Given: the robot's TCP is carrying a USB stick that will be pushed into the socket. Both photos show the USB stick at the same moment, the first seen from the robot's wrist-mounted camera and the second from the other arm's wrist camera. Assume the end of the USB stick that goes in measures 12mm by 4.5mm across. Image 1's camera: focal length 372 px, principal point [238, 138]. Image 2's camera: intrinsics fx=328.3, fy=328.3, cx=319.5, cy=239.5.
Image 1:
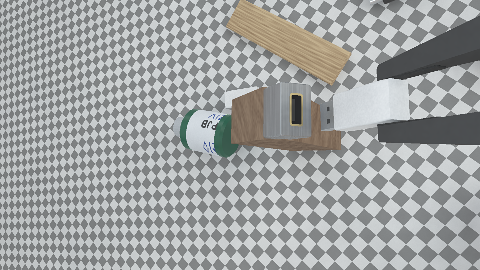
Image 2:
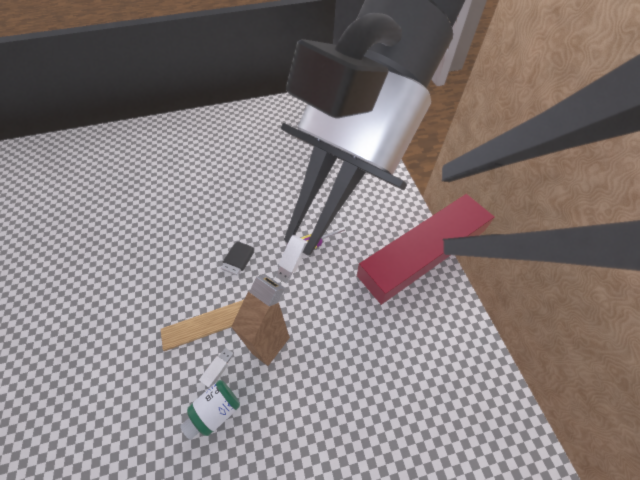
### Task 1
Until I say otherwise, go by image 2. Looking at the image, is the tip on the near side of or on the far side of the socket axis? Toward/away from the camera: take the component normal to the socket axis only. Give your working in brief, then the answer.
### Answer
Image 2: tip at [281, 280], socket at [271, 282]
Image 1: tip at [324, 117], socket at [296, 109]
Let g be the gap along the axis, d the offset away from image 2's camera, and s the offset to the right in image 2
s ≈ 7.7 mm
In image 2 it looks 5.8 mm out along the axis: 0.93 g + 0.38 d - 0.01 s = 5.8
In image 1 it looks 11.0 mm out along the axis: 0.55 g + 0.83 d + 0.1 s = 11.0
Solving: g = 1.8 mm, d = 11.2 mm
Answer: Far side
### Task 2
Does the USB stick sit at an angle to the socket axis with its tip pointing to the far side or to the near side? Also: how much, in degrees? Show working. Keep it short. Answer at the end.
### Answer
If it were straight, the USB stick would be seen about 69° from end-on
It's seen about 70° from end-on
Its tail end leans 70 - 69 = 1° to the far side, so its tip points to the near side
Answer: Near side, 1°
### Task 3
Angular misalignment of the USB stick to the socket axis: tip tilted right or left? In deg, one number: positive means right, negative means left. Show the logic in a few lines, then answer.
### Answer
Tip at [281, 280]
30 mm back along its center line: [295, 250]
If it were straight, that would be at [296, 251]
The difference has a component of 1.0 px left
At about 1.13 px/mm, that's 1.0 / 1.13 = 0.9 mm
Its tail end leans asin(0.9 / 30) = 2° that way, so its tip points right
Answer: 2
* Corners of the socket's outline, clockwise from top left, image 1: [291, 94], [301, 95], [301, 124], [291, 124]
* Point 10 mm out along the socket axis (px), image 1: [310, 106]
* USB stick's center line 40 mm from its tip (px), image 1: [396, 100]
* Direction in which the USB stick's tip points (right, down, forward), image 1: [-0.40, 0.10, 0.91]
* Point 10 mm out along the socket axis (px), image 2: [275, 272]
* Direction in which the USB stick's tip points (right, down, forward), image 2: [-0.42, 0.89, 0.19]
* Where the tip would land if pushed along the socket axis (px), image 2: [280, 281]
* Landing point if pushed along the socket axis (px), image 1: [322, 118]
